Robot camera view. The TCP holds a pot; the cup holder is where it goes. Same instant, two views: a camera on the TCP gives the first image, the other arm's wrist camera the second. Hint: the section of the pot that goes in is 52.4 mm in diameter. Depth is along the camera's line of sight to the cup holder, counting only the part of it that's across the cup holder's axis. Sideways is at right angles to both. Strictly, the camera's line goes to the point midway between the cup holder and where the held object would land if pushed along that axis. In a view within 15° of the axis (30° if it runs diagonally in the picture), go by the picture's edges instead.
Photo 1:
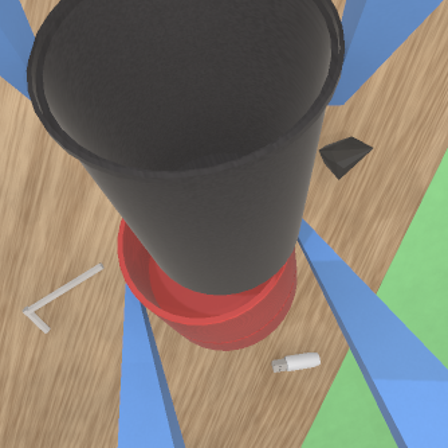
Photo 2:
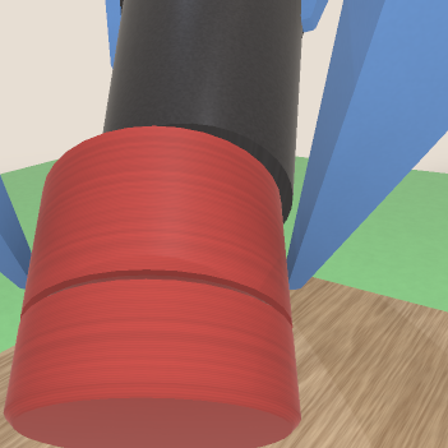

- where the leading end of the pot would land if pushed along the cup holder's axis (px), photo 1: (224, 221)
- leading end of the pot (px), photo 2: (193, 202)
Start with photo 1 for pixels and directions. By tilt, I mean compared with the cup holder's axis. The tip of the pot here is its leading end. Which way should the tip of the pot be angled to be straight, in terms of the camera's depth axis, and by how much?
Away from the camera, 2.0°
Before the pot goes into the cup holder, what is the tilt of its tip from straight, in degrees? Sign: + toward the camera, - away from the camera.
+2.0°
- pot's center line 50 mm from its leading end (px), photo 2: (206, 79)
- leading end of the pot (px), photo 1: (222, 217)
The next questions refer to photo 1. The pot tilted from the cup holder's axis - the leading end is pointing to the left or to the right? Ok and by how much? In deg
left, 4.6°
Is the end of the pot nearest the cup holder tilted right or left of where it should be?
left
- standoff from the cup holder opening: 4.0 mm
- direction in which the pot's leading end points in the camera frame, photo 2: [-0.08, 0.88, -0.47]
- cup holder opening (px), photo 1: (203, 230)
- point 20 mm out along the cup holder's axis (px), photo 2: (165, 156)
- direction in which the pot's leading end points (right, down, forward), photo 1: [0.07, 0.58, 0.81]
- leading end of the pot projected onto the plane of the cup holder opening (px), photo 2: (193, 214)
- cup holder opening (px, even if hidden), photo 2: (163, 214)
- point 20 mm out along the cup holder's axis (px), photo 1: (191, 208)
